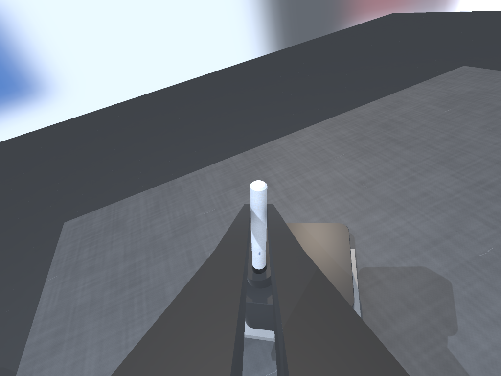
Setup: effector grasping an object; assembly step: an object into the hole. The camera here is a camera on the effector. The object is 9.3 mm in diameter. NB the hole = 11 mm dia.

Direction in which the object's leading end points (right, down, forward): [0.02, 0.79, 0.61]
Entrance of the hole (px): (259, 267)
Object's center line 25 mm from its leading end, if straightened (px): (251, 240)
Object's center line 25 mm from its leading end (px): (258, 240)
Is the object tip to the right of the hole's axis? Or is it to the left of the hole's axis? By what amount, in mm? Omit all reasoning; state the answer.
Right, 0.3 mm
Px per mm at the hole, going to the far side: 1.2
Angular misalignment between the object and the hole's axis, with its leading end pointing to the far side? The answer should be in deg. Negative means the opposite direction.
3
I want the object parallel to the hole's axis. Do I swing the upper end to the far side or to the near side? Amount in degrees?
Far side, 3 degrees
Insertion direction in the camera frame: [0.21, 0.78, 0.58]
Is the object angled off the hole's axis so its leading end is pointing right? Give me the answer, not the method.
No
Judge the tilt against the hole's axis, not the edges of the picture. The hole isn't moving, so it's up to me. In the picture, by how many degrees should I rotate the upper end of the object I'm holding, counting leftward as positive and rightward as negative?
11°
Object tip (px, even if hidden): (259, 264)
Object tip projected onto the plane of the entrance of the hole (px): (260, 267)
